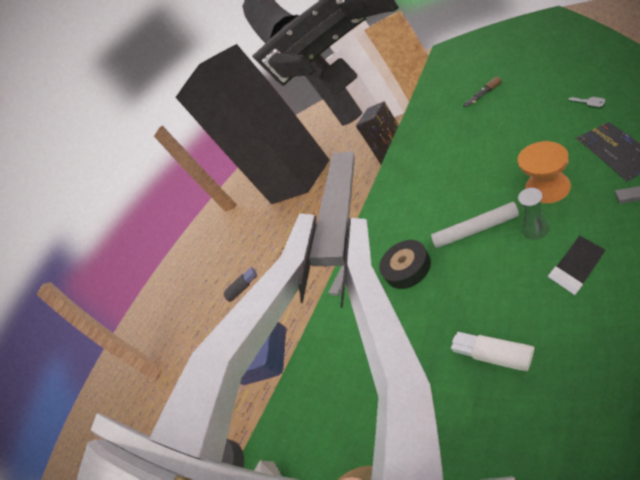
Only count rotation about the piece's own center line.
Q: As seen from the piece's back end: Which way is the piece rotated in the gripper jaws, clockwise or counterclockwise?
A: counterclockwise

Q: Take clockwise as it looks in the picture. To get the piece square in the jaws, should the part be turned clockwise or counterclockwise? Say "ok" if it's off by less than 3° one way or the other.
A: clockwise
